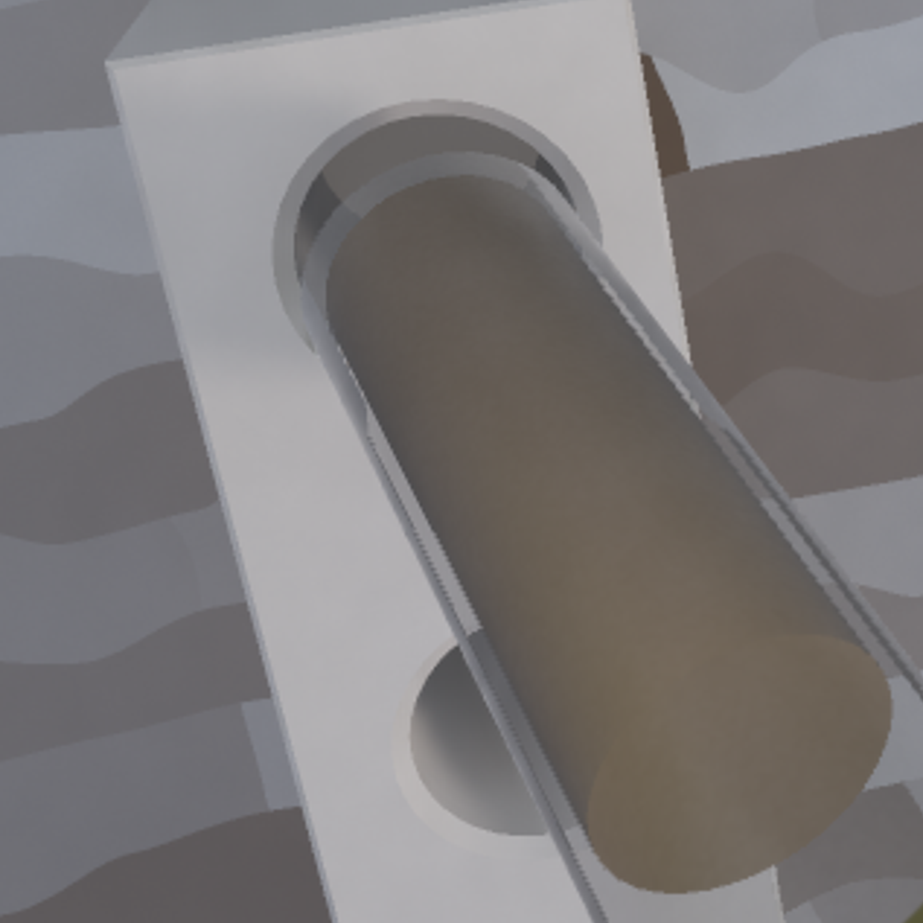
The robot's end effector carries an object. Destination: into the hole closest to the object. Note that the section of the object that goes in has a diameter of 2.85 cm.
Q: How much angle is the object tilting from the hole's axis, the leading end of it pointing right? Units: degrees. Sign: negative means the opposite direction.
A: -13
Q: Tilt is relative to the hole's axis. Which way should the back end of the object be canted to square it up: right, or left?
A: It should be canted left.
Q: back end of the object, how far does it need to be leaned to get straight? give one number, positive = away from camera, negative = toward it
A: -15°
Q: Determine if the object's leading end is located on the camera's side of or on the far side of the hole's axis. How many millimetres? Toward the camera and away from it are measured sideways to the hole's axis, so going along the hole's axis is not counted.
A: 0.0 mm
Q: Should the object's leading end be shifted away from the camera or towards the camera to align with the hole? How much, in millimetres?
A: 0.0 mm
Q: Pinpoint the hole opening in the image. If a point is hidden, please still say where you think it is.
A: (442, 255)
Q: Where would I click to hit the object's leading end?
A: (444, 274)
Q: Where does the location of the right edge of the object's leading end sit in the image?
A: (566, 247)
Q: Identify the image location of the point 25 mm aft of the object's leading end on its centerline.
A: (524, 405)
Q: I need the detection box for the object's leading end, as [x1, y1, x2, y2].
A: [313, 161, 566, 381]
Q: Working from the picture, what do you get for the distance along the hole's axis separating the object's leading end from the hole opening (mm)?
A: 7.0
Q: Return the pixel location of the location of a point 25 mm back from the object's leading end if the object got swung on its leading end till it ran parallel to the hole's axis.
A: (453, 352)
